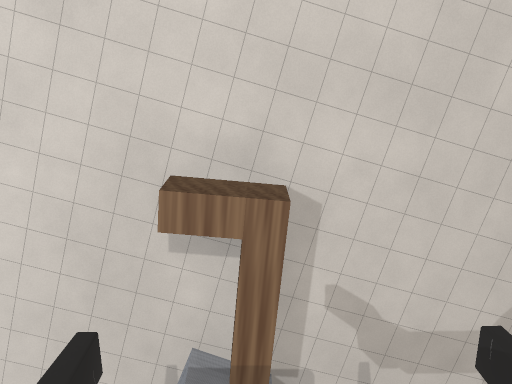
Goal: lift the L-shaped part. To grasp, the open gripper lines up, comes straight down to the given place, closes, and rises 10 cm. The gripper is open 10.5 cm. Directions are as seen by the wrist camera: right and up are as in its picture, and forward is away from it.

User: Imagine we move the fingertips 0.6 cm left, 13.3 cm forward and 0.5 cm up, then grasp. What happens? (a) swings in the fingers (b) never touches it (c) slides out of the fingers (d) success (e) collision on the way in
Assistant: d

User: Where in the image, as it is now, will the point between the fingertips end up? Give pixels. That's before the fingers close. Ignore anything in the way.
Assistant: (261, 258)

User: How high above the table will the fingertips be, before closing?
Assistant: 1.0 cm

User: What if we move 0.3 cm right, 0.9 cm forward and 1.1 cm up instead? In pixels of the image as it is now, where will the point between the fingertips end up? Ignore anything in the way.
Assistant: (298, 304)

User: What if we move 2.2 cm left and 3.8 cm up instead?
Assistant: (209, 214)

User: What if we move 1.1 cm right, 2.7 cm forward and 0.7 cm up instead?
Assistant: (316, 301)

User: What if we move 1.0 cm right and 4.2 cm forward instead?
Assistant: (307, 309)
